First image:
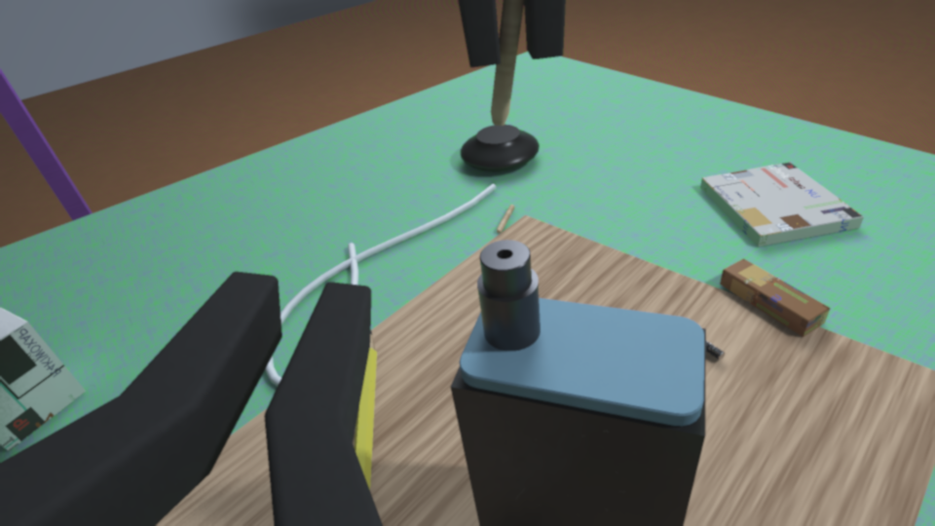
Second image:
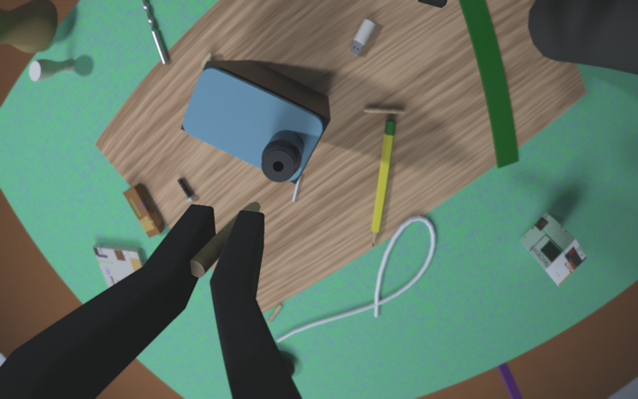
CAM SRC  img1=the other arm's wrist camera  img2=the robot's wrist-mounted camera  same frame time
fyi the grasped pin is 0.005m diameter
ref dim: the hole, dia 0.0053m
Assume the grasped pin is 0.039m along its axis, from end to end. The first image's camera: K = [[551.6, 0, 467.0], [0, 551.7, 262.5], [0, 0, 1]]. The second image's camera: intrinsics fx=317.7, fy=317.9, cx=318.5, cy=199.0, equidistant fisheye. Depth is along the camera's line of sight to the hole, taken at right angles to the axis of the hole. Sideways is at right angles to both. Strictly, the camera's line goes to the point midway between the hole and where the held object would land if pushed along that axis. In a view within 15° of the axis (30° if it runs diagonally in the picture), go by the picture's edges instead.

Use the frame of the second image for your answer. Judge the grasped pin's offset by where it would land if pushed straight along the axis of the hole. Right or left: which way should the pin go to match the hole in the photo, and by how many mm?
Right, 2 mm
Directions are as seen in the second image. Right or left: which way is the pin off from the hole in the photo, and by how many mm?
Left, 2 mm
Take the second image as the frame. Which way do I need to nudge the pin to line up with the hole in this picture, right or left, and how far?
Right, 2 mm
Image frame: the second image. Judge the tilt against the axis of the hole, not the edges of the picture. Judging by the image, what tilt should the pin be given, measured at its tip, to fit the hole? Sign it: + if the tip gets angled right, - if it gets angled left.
-11°
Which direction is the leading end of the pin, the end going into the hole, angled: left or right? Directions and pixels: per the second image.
right
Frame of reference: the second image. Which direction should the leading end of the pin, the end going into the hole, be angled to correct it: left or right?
left
